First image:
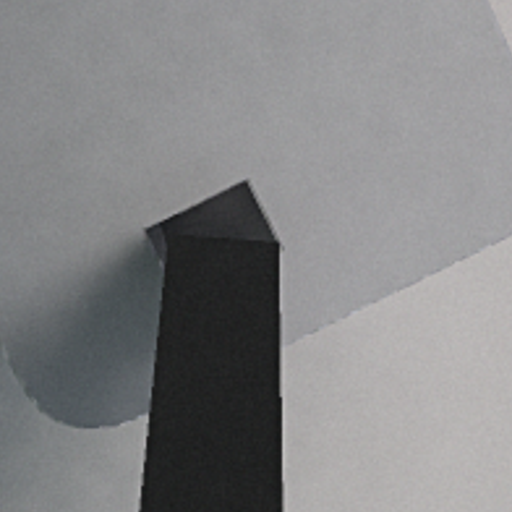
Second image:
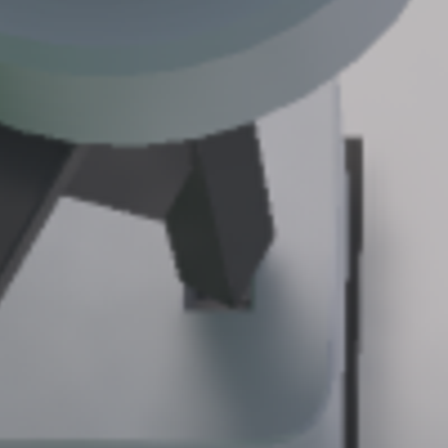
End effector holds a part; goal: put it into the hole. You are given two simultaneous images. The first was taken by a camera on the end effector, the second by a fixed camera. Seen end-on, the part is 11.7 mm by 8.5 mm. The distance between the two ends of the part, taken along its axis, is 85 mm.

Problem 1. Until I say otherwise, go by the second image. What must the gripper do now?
Swing the part's rear end 12 degrees further from the camera, pivoting on its tip. Twist it 28 degrees anticlockwise, as seen from its rear end. Move the part 1.6 mm to the left and 0.6 mm further from the camera. Then guide it straight in.
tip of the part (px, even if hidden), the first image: (221, 268)
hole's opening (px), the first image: (213, 240)
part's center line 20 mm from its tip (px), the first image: (216, 385)
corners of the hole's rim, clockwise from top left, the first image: (145, 231), (246, 181), (280, 249), (180, 298)
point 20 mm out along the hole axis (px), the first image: (245, 335)
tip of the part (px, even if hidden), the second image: (228, 260)
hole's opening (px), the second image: (217, 270)
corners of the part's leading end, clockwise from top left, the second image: (223, 218), (268, 240), (232, 303), (188, 280)
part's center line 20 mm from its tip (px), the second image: (218, 215)
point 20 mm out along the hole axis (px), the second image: (207, 196)
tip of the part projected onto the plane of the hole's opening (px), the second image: (229, 272)
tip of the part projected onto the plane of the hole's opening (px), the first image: (216, 254)
